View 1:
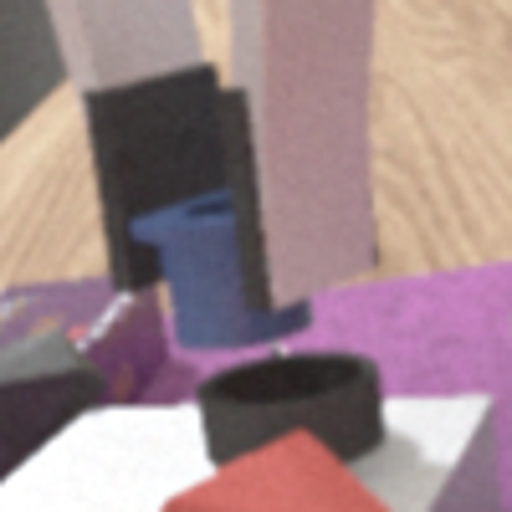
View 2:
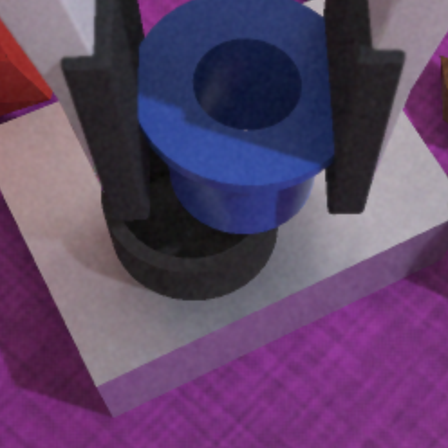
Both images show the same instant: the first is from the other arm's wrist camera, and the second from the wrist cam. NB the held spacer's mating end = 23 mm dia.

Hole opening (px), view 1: (286, 378)
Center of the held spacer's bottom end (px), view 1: (244, 330)
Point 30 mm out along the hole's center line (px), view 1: (260, 197)
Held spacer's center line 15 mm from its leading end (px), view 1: (230, 242)
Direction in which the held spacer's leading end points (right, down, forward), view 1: [0.19, 0.94, 0.30]
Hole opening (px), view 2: (191, 191)
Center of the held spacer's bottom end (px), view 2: (242, 169)
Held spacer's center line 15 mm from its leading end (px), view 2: (245, 111)
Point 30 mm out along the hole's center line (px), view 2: (180, 71)
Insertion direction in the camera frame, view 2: [-0.04, 0.31, 0.95]
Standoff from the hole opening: 7.3 mm
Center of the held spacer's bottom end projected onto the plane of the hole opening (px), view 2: (242, 192)
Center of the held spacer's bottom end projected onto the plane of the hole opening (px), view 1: (251, 372)
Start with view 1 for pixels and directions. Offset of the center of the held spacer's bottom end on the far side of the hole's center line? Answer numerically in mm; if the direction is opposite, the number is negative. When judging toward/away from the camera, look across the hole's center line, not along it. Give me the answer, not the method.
6.3
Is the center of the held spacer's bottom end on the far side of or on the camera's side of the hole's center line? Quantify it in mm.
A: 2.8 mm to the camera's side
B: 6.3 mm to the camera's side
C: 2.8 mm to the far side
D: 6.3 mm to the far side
D
